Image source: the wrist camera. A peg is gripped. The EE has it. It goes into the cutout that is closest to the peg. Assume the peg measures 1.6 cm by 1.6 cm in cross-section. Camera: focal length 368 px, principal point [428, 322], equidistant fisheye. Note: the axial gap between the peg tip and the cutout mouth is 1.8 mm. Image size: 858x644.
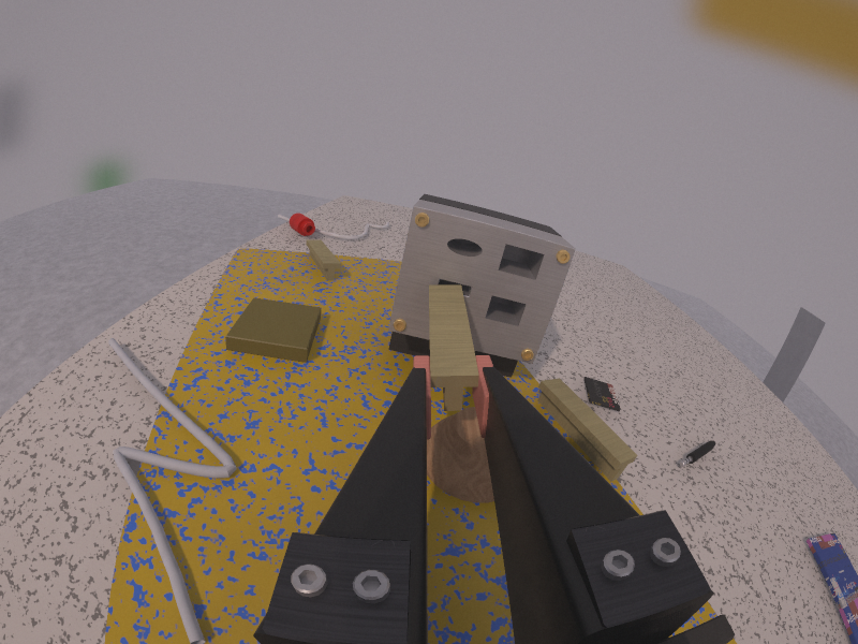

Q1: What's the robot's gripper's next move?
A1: Swing the peg's rear end 5° left and 5° towards the camera, pivoting on its tip. Turn it 12° clockwise, as seen from its rear end. Move the peg 3 mm right. Then guide it straight in.
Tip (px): [444, 299]
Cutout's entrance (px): [451, 298]
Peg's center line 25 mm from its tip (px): [447, 324]
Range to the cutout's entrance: 18.6 cm
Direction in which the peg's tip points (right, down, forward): [-0.01, -0.51, 0.86]
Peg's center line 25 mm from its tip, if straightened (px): [442, 320]
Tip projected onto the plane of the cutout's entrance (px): [444, 297]
